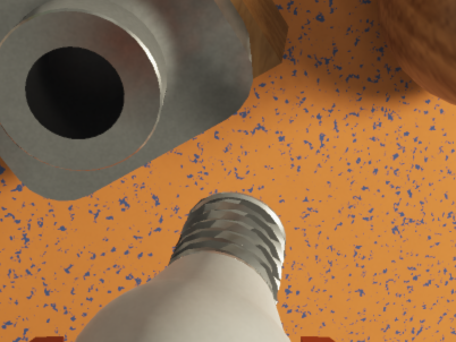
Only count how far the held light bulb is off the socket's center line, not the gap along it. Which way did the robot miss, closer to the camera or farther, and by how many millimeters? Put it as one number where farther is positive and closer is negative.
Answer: +10.7 mm

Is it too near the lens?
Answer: No

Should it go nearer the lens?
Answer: Yes

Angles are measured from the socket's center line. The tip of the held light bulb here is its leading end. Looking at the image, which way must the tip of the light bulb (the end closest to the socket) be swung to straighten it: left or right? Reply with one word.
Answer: left

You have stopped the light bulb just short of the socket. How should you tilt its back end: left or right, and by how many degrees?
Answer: Right, 10°

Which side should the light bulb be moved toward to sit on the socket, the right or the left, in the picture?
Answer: left

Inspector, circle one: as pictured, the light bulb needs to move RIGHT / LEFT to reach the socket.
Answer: Left

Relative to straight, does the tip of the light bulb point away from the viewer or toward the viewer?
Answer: toward
